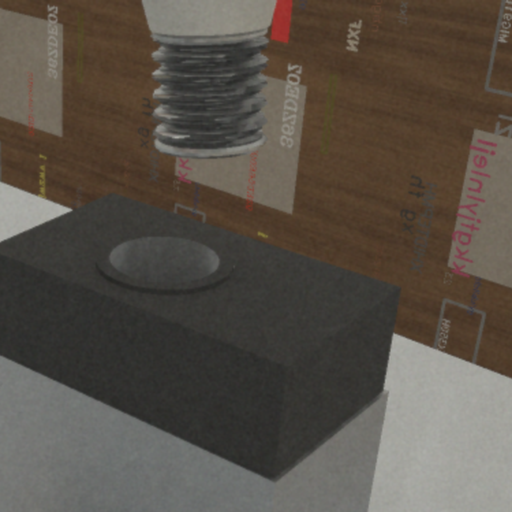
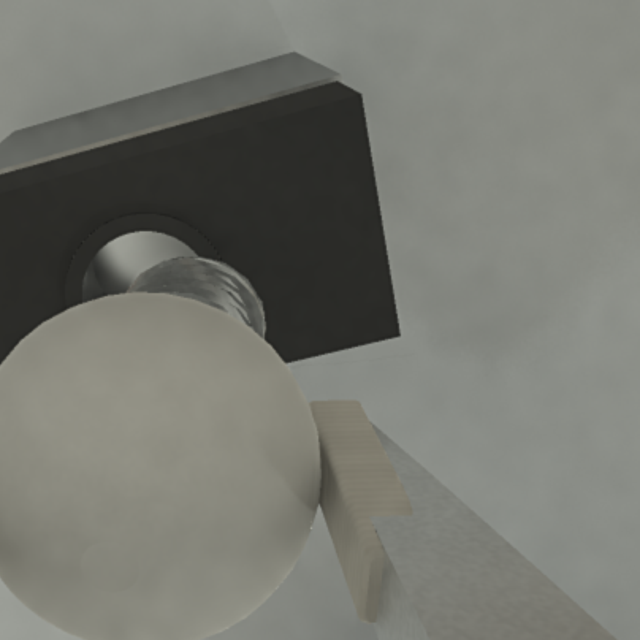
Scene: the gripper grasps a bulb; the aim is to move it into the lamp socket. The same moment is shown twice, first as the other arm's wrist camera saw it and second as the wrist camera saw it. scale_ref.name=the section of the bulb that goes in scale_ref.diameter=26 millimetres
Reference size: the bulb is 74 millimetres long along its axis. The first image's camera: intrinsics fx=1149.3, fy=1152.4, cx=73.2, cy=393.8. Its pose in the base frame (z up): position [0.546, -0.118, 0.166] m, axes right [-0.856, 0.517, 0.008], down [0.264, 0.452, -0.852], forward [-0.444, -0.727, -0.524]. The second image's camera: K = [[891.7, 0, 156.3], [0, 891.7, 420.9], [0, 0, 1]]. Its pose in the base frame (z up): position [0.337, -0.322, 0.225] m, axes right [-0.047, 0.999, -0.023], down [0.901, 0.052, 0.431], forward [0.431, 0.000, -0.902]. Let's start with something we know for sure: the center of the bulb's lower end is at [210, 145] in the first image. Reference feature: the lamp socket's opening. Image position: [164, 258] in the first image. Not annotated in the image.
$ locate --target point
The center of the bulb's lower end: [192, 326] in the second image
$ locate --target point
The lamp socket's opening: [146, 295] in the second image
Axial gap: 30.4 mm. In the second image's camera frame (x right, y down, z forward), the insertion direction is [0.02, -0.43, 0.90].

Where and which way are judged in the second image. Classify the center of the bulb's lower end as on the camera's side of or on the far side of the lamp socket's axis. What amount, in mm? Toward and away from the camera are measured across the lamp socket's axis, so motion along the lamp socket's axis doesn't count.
camera's side, 4 mm
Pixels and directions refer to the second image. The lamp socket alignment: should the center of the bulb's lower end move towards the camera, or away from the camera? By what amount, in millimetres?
away, 4 mm
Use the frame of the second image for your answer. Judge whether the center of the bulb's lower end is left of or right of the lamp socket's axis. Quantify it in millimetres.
right, 9 mm
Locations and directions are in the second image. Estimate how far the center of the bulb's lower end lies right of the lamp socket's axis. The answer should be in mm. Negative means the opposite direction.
+9
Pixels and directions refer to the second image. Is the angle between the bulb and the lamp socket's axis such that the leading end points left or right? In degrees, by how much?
right, 7°
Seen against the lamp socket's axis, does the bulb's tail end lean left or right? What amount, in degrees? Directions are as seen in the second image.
left, 7°
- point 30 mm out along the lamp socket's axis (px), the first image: [170, 139]
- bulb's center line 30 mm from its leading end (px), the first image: [209, 6]
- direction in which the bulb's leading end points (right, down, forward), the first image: [0.05, 0.90, 0.43]
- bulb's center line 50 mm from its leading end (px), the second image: [147, 456]
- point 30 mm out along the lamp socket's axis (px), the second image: [140, 347]
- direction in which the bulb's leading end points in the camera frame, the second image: [0.15, -0.42, 0.90]
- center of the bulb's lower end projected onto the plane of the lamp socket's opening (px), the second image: [190, 276]
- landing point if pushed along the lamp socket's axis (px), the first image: [201, 268]
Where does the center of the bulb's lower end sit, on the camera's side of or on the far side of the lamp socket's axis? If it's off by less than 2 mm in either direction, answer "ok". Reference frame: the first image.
camera's side
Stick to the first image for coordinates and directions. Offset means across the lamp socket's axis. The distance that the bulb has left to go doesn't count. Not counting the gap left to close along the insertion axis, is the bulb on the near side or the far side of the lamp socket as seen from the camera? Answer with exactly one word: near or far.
near
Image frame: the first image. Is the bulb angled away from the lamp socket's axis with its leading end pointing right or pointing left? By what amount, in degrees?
right, 4°
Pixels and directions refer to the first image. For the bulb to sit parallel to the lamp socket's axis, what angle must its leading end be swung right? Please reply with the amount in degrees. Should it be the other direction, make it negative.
-4
